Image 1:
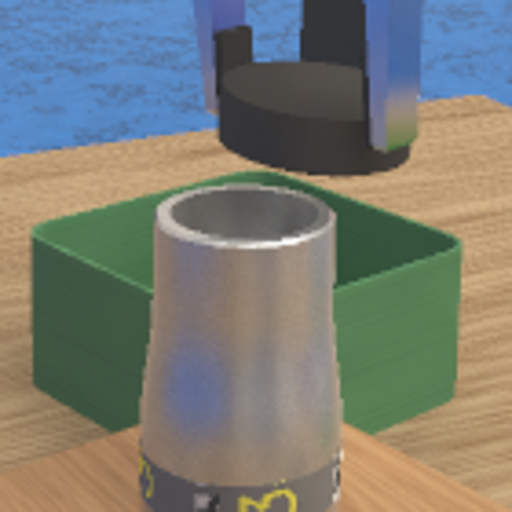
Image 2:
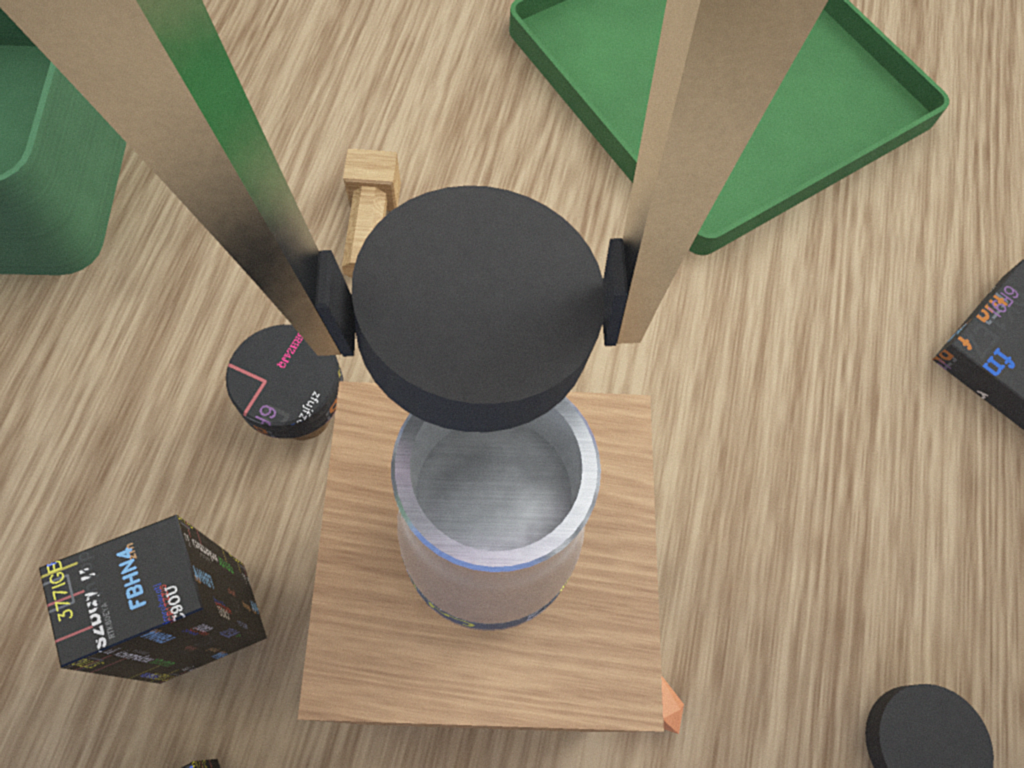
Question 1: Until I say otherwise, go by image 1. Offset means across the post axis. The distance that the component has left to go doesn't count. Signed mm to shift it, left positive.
14 mm
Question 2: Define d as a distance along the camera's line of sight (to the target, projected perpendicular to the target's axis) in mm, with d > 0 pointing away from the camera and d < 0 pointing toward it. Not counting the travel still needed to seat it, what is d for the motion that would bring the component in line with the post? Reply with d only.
-19
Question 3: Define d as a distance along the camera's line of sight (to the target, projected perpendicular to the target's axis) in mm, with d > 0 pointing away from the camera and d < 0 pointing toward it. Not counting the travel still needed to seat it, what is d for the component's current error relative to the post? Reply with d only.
19
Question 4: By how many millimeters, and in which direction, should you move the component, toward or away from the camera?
19 mm toward the camera
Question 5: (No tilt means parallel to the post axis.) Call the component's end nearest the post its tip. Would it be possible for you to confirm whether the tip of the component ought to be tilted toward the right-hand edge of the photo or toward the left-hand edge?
It ought to be tilted toward the right-hand edge.
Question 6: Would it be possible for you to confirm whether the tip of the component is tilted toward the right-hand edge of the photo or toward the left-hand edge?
It is tilted toward the left-hand edge.
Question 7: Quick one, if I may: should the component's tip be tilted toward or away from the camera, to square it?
Toward
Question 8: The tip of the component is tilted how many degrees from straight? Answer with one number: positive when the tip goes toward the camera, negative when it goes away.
-2°
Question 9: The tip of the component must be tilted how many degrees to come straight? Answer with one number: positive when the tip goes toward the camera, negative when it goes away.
+2°
